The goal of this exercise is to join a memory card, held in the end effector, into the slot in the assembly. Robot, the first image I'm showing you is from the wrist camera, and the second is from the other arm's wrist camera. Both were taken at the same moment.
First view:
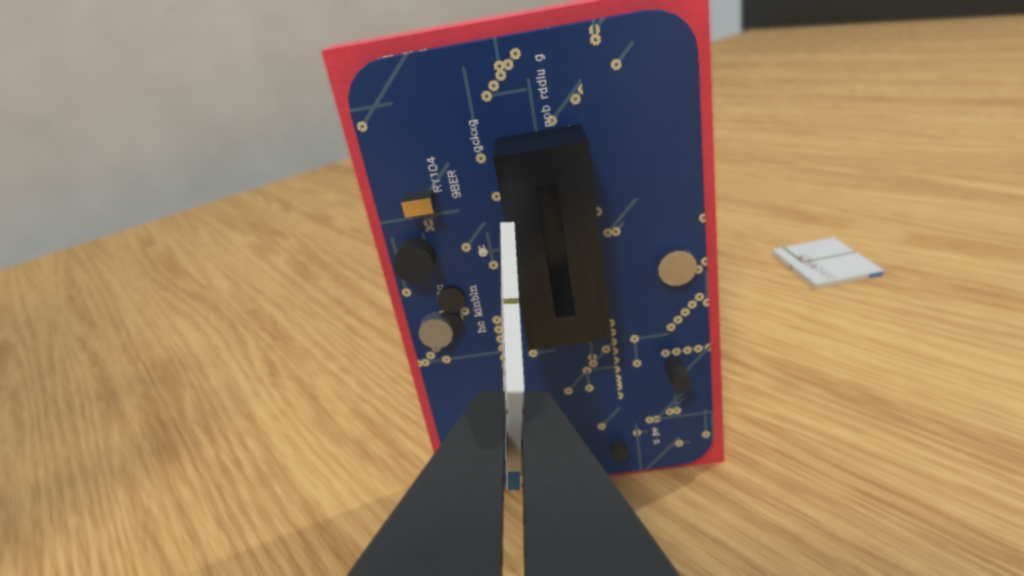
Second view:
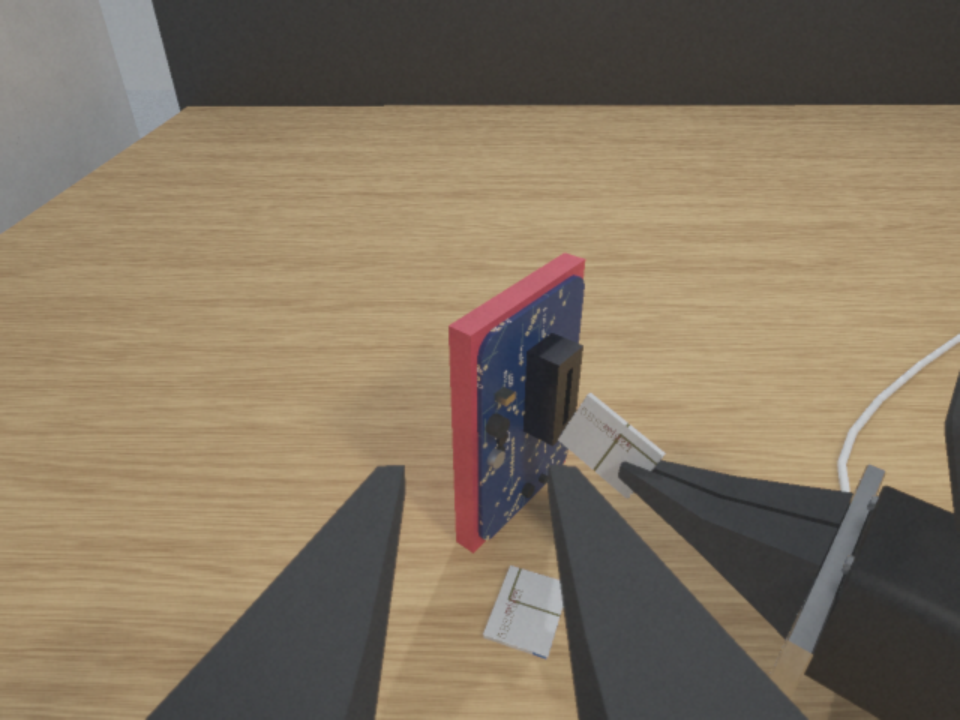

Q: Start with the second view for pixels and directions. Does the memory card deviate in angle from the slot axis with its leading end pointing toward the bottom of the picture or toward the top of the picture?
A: Up

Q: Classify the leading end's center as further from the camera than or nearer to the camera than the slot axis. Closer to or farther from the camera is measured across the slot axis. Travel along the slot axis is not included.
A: Nearer

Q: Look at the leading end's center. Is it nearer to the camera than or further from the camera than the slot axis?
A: Nearer

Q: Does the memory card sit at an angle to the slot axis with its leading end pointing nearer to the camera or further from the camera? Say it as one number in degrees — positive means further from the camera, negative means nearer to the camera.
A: -12

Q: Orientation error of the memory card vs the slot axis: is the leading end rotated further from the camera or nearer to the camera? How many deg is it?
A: Nearer, 12 degrees

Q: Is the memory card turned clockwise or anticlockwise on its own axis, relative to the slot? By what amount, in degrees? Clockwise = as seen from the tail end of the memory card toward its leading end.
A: Clockwise, 10 degrees

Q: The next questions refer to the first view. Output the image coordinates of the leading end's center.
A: (507, 277)

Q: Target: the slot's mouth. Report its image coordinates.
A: (556, 253)

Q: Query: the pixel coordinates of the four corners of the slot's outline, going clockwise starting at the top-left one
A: (534, 186), (557, 182), (575, 315), (555, 318)

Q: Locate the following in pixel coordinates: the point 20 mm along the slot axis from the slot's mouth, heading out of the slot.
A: (564, 306)

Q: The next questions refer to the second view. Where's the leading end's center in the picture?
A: (573, 416)

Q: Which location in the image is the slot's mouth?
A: (567, 397)

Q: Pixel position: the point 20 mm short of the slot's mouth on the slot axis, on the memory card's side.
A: (615, 419)

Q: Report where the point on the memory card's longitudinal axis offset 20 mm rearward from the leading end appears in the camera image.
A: (618, 453)

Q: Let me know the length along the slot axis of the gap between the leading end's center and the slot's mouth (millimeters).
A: 7.9 mm

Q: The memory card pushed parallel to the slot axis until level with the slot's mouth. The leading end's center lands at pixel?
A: (554, 407)

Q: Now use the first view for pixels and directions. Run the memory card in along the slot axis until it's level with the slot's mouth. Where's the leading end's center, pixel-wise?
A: (507, 258)

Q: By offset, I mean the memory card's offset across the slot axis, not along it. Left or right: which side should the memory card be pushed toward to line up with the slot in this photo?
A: right

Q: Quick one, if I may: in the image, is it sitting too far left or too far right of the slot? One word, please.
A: left
